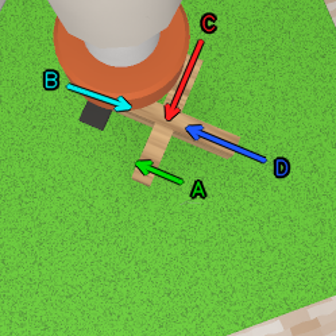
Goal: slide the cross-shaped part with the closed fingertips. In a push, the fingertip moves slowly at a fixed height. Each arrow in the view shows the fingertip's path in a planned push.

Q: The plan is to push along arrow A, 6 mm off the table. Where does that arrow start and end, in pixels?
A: From (181, 182) to (138, 163)

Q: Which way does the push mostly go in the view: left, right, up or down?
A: left

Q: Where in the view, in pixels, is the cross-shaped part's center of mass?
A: (167, 120)

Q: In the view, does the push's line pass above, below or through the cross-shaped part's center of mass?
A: Below it

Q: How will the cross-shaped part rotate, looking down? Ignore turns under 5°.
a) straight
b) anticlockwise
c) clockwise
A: c
